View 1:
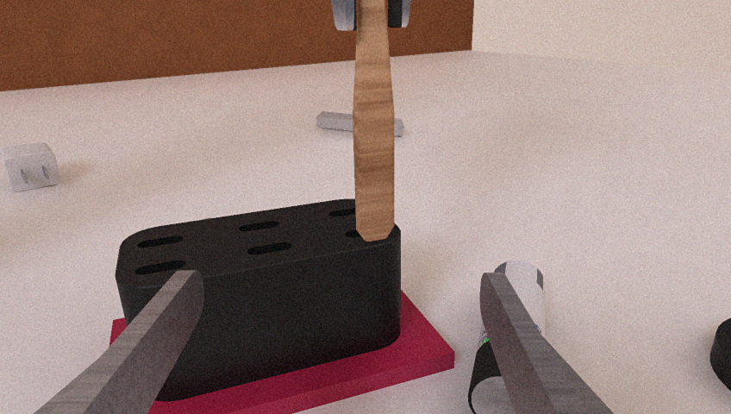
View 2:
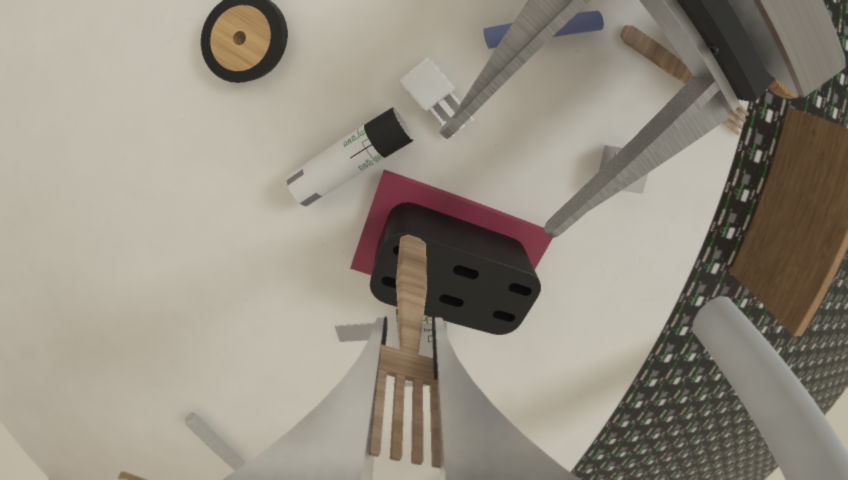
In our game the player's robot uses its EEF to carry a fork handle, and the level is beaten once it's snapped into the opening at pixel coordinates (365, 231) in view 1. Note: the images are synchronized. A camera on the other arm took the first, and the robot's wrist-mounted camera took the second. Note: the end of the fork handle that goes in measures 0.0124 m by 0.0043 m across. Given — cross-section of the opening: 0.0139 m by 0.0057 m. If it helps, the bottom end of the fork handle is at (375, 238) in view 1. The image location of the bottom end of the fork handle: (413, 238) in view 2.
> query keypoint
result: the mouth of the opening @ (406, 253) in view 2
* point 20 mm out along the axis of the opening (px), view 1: (363, 173)
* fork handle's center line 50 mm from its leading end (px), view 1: (372, 74)
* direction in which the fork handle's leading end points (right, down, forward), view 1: [0.02, 0.93, 0.38]
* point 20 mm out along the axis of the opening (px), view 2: (405, 275)
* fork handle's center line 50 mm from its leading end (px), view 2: (411, 301)
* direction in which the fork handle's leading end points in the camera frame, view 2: [-0.01, -0.46, 0.89]
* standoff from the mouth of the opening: 1.6 mm
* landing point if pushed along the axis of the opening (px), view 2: (413, 237)
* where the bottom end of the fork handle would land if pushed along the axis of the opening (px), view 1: (375, 243)
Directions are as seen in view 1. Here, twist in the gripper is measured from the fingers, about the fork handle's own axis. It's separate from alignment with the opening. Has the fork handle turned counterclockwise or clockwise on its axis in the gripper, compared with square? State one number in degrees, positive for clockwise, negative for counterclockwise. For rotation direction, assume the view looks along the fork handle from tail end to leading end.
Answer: 20
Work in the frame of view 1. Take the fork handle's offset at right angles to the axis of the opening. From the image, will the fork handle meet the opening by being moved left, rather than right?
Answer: Yes
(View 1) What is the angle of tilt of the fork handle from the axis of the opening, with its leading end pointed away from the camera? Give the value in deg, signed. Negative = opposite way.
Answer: 0
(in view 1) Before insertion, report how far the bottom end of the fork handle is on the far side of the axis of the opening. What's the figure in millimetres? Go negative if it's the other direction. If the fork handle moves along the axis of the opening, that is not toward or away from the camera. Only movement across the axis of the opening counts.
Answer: -8.8
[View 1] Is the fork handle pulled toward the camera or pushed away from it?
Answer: pulled
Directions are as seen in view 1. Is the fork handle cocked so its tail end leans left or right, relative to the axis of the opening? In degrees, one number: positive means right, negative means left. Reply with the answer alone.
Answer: 0
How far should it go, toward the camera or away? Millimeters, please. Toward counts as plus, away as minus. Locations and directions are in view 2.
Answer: -9.0 mm
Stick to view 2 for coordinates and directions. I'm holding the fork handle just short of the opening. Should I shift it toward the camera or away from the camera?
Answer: I should shift it away from the camera.
